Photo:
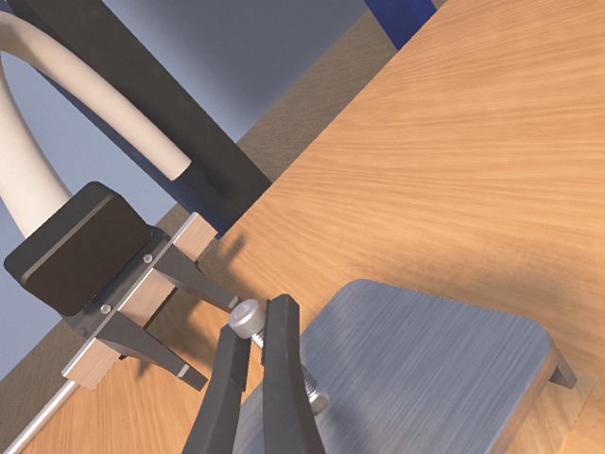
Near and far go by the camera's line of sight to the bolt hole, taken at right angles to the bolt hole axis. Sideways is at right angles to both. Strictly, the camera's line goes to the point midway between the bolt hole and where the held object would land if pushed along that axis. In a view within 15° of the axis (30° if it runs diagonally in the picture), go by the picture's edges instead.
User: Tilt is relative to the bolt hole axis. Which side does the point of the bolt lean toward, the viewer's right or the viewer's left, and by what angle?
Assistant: The viewer's left, 3°
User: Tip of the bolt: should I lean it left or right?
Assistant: Right.
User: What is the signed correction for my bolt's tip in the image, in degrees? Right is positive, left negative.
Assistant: 3°
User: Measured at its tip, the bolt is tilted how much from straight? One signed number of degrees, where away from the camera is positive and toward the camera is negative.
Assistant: +3°
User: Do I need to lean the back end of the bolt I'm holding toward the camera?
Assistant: No.
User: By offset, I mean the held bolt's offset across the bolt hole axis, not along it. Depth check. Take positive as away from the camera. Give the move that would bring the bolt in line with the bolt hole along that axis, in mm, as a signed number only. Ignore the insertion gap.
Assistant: +1
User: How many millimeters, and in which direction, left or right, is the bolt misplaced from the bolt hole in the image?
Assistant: 1 mm, right
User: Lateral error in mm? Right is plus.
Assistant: 1 mm
